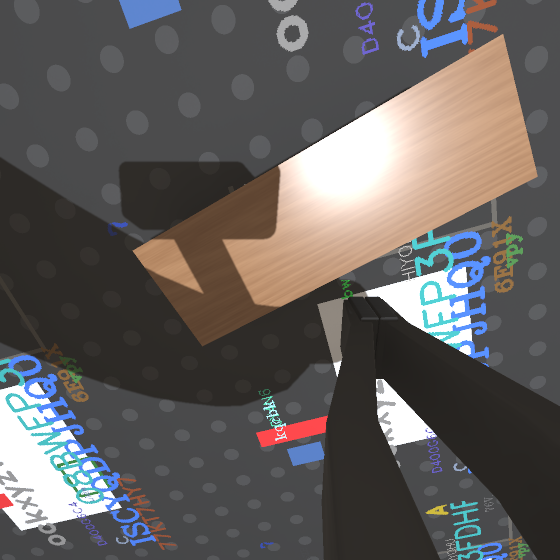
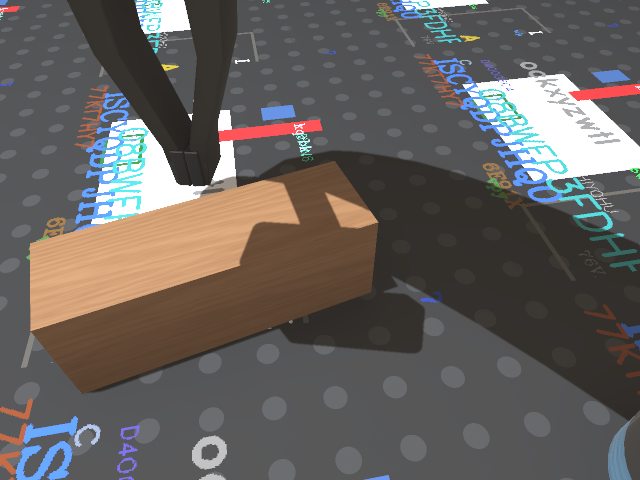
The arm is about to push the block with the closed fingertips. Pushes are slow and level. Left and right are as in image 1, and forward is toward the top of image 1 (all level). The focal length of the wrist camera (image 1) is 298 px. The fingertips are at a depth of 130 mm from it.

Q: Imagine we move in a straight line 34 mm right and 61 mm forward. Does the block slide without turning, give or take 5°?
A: No.

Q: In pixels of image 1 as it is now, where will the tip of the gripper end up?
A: (468, 174)

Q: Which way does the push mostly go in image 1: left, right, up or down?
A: up
